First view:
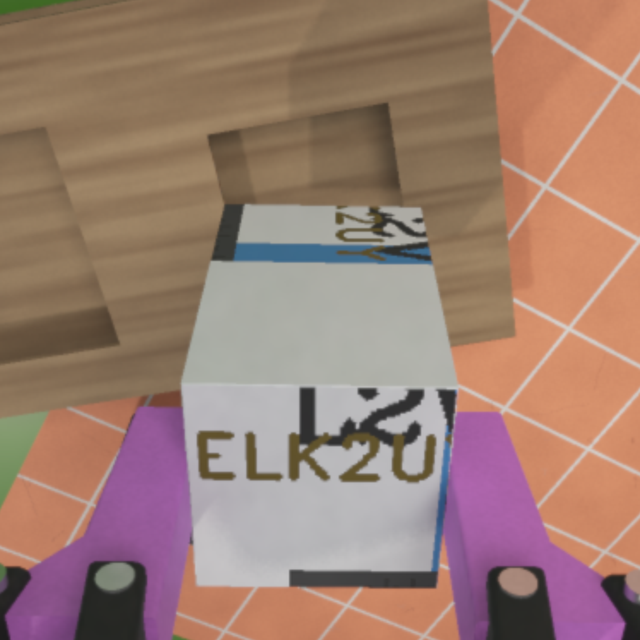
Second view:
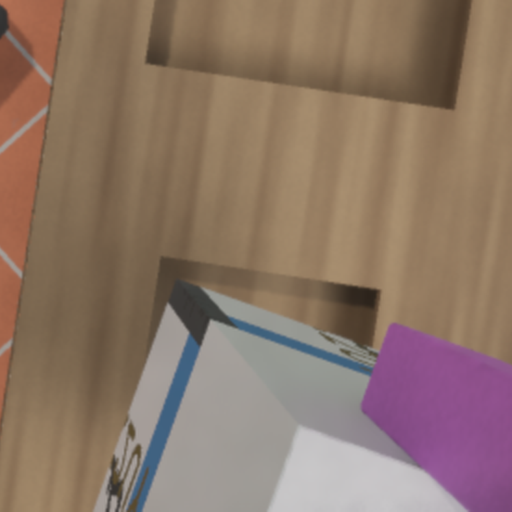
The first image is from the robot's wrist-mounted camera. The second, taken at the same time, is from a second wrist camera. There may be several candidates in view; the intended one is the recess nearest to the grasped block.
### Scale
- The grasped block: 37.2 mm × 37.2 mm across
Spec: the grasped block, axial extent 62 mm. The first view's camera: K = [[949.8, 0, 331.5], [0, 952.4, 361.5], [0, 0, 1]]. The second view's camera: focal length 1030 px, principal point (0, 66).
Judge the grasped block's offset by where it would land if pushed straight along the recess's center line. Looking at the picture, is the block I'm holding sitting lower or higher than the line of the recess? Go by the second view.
higher
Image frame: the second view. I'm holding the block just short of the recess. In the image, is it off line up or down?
up
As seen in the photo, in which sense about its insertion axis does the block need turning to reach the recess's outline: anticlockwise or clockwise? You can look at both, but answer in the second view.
anticlockwise
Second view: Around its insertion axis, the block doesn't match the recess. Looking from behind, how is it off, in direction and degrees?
Clockwise by 11°
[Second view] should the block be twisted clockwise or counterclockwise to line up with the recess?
counterclockwise
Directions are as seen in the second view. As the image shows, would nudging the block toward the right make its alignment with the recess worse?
No
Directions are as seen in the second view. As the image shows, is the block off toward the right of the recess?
No
